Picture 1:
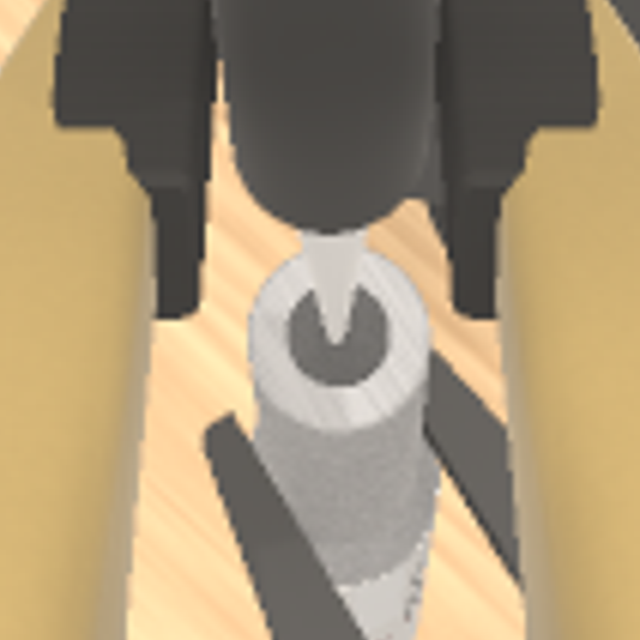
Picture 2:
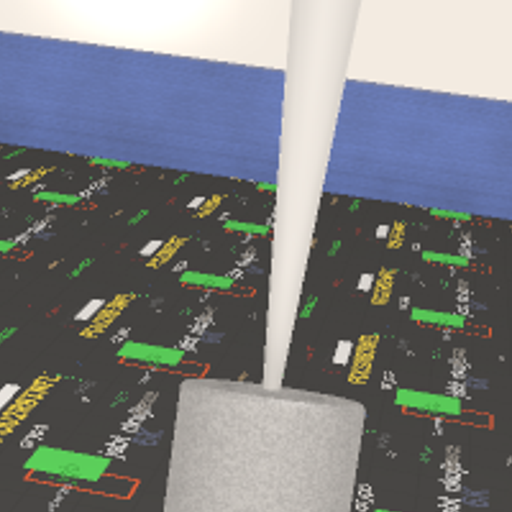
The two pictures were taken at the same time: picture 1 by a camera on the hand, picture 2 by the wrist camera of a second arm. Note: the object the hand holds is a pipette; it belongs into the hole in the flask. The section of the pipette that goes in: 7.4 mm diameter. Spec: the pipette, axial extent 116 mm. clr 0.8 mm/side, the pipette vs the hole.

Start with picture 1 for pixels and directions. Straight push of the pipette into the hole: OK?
Yes. It's lined up and straight, so push it straight in.
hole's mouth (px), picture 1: (338, 333)
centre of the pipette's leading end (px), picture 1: (336, 334)
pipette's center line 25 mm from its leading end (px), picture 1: (332, 237)
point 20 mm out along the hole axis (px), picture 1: (337, 258)
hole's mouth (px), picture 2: (273, 391)
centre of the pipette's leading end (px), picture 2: (271, 389)
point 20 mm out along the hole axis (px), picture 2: (308, 152)
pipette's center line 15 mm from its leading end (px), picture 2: (296, 211)
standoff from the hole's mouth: 0.2 mm
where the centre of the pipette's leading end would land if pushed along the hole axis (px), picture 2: (270, 391)
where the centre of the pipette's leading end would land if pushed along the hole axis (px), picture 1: (336, 334)
